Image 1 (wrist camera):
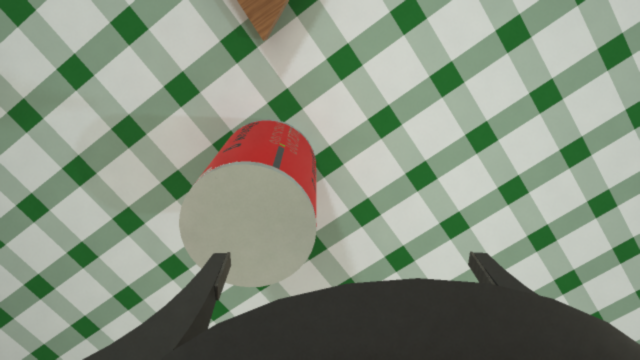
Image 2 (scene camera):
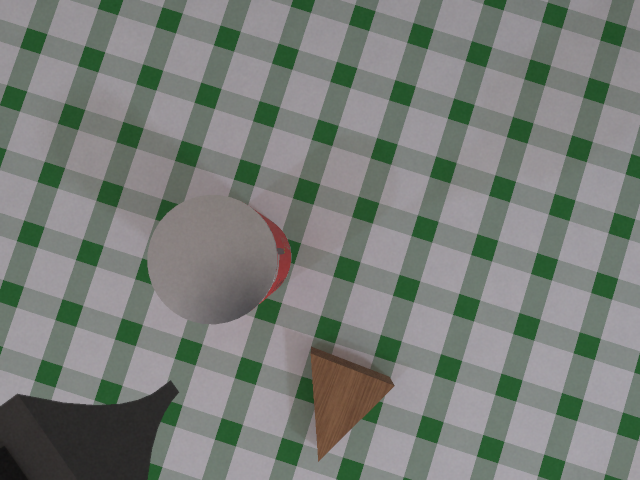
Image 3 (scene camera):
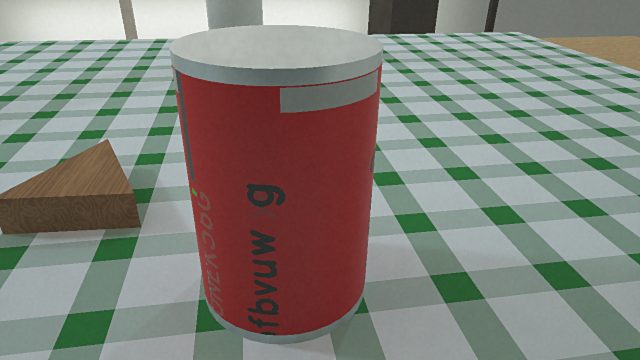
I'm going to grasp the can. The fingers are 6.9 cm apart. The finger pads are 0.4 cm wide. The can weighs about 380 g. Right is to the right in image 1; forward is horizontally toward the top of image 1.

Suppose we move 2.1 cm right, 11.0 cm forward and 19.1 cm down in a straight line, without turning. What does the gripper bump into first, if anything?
The triangular wooden block
